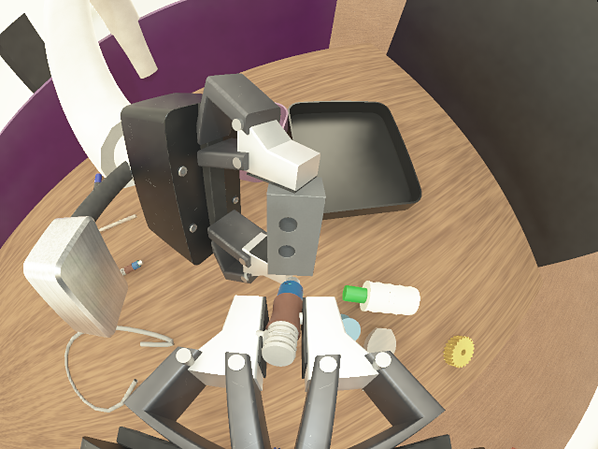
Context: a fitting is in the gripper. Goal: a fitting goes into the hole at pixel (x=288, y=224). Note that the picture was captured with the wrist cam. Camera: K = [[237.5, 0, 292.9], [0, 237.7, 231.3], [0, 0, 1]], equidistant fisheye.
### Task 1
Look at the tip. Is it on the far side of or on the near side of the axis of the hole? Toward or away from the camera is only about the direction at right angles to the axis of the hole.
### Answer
Far side
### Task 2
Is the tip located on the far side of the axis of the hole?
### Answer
Yes
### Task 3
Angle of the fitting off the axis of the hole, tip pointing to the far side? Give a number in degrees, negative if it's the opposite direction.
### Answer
+20
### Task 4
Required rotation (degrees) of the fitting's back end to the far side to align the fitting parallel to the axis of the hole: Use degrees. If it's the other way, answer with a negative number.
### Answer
+20
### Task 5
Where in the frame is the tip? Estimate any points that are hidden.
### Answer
(292, 282)
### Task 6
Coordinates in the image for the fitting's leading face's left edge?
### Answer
(285, 282)
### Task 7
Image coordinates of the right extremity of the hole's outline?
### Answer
(297, 225)
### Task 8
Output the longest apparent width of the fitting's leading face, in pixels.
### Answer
15 px
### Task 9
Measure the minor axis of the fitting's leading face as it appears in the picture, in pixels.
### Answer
13 px
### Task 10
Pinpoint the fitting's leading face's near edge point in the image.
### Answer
(293, 276)
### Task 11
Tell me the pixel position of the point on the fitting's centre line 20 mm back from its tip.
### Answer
(286, 312)
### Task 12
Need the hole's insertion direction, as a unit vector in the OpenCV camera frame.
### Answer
[0.00, -0.63, 0.78]
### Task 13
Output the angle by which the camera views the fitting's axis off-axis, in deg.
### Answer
31 deg
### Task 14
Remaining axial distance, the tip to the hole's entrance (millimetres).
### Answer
9.5 mm
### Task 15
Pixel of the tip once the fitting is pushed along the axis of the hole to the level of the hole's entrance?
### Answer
(292, 266)
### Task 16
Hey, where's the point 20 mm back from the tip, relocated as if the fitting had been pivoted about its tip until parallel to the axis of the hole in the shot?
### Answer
(292, 325)
